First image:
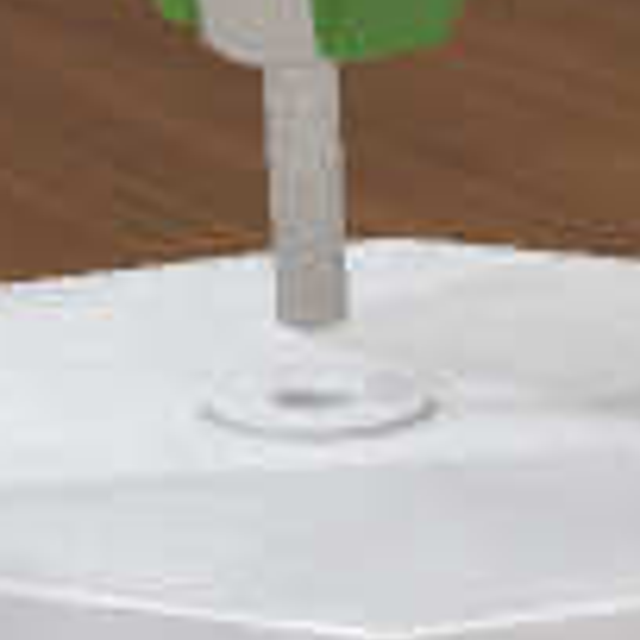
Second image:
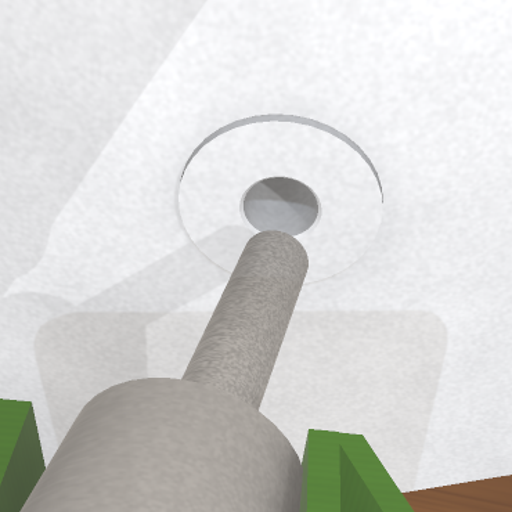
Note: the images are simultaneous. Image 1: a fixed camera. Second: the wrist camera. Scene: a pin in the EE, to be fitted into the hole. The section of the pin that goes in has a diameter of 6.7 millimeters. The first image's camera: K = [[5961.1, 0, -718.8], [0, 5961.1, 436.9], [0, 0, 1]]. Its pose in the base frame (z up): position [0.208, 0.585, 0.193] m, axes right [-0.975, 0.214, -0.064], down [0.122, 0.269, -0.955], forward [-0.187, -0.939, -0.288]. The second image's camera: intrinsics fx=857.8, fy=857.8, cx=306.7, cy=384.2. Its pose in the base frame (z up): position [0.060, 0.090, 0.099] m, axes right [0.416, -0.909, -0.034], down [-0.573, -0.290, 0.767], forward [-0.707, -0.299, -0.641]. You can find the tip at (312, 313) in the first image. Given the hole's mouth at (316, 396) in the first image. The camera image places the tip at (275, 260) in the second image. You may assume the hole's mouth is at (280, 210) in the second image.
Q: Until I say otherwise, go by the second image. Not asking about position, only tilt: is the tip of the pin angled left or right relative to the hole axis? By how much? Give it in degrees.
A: Right, 9°
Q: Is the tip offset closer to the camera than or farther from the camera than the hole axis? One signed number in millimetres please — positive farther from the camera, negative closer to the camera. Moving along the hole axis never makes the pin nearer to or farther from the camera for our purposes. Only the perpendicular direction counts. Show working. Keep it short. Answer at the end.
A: The second image: tip at (275, 260), hole at (280, 210)
The first image: tip at (312, 313), hole at (316, 396)
Let g be the gap along the axis, d the offset away from the second image's camera, and s the offset to the right in the second image
s ≈ -0.1 mm
In the second image it looks 4.9 mm out along the axis: 0.63 g + 0.78 d = 4.9
In the first image it looks 7.9 mm out along the axis: 0.96 g + 0.19 d + 0.22 s = 7.9
Solving: g = 8.3 mm, d = -0.5 mm
=> -0.5
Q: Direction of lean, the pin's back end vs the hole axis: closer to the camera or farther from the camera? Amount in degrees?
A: Closer, 11°
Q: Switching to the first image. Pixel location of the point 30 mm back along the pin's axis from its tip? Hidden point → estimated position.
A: (297, 33)
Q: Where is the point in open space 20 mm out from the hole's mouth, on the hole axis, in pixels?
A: (313, 193)
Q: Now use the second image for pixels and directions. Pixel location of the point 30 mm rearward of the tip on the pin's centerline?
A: (191, 463)
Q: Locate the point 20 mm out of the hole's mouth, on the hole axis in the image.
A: (268, 348)
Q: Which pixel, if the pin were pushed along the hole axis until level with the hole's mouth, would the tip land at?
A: (280, 207)
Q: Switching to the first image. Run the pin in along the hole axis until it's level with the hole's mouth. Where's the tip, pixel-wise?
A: (314, 397)
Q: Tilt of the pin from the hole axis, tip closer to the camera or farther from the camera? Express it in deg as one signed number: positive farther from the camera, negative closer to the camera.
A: 14
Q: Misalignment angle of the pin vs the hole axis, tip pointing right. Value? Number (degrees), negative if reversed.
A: 2
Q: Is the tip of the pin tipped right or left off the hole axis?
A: Right
